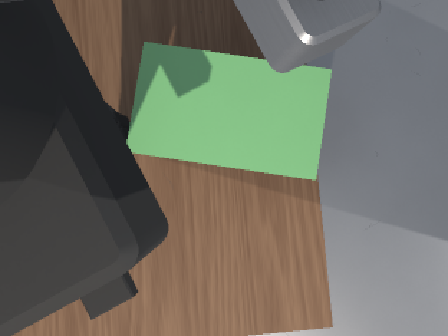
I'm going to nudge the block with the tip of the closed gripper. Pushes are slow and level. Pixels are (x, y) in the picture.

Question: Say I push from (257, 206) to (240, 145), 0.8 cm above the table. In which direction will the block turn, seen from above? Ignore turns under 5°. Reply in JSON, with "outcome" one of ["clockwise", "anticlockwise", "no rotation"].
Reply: {"outcome": "no rotation"}
